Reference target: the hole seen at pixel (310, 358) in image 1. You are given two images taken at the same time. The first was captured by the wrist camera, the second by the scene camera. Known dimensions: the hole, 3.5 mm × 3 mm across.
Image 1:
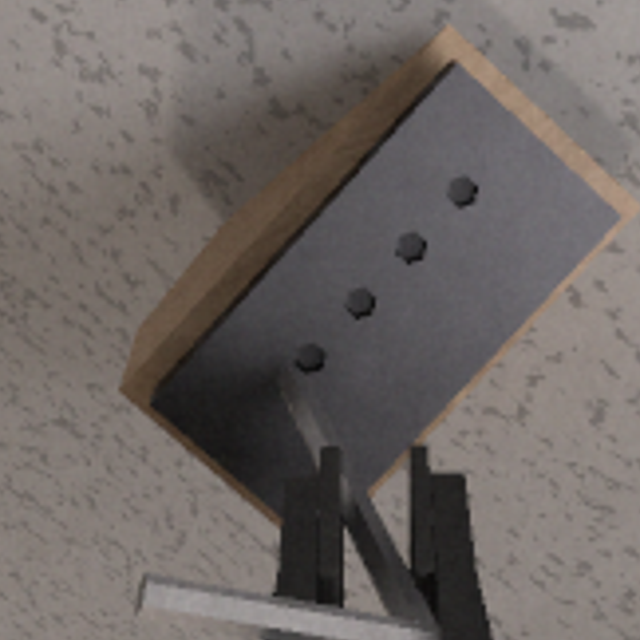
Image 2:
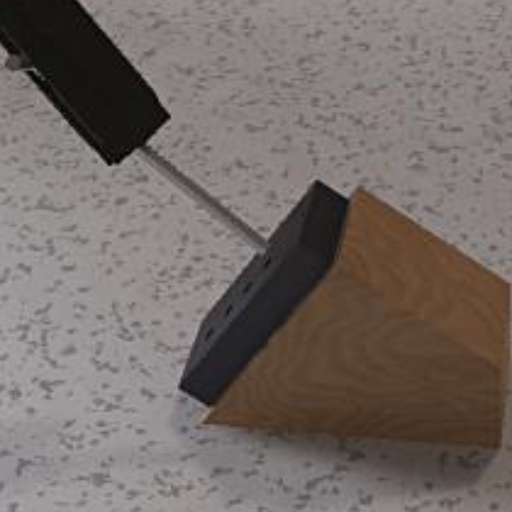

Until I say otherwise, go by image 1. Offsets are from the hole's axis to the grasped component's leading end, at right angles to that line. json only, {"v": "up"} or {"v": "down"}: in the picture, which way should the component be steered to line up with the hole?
{"v": "up"}
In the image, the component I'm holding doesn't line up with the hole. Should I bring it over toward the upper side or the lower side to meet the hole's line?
upper
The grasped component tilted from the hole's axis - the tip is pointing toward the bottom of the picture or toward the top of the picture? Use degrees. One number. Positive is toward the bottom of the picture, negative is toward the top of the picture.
-7
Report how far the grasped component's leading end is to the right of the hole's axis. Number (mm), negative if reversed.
-1.9
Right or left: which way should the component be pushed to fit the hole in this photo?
It should be pushed to the right.
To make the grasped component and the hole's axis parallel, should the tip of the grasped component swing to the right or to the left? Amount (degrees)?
8° right
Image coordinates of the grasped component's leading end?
(292, 381)
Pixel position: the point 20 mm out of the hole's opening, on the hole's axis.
(317, 398)
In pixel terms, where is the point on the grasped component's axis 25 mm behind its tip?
(336, 469)
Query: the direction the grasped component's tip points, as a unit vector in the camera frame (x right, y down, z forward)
[-0.19, -0.34, 0.92]
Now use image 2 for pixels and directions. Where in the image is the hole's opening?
(266, 263)
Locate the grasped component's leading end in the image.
(267, 250)
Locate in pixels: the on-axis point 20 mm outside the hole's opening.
(184, 211)
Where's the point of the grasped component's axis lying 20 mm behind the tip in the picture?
(190, 188)
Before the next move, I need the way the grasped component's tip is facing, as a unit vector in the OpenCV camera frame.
[0.78, 0.62, -0.05]
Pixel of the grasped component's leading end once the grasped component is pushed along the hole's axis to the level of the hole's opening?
(274, 254)
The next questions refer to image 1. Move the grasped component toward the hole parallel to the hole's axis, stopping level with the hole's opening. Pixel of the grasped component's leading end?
(292, 378)
